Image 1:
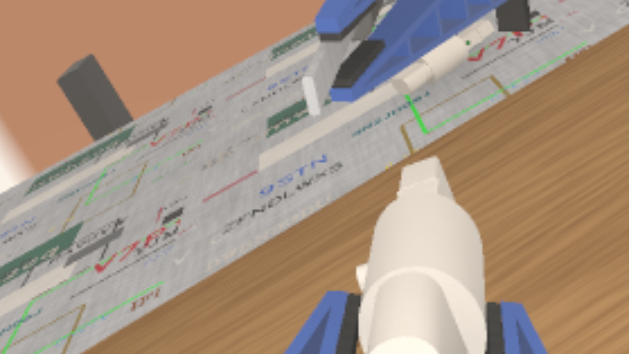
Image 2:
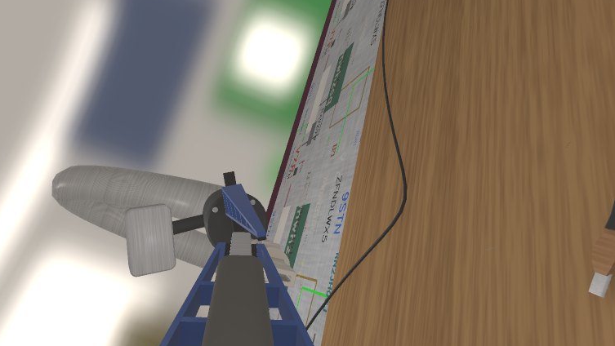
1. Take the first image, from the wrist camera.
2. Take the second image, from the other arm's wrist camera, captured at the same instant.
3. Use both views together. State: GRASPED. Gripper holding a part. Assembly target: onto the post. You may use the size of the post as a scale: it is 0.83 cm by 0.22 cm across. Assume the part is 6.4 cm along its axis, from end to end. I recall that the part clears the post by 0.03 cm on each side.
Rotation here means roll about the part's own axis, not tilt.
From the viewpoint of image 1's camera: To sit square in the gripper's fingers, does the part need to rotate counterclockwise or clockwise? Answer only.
clockwise

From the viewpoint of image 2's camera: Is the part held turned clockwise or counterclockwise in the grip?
clockwise

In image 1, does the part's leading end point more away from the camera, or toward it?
away

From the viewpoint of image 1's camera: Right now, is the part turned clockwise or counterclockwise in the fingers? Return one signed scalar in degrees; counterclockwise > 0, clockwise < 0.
+24.1

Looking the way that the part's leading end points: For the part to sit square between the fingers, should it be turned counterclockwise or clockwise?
clockwise
